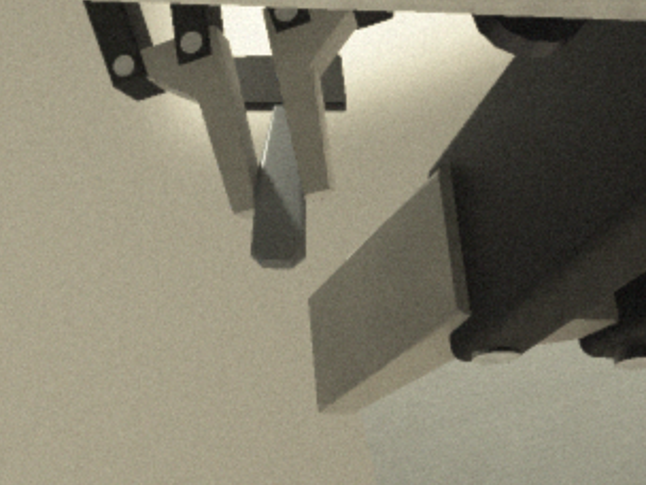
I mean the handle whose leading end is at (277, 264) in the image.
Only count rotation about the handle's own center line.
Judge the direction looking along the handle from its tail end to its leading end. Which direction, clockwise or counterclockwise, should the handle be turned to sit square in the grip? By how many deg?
18° clockwise
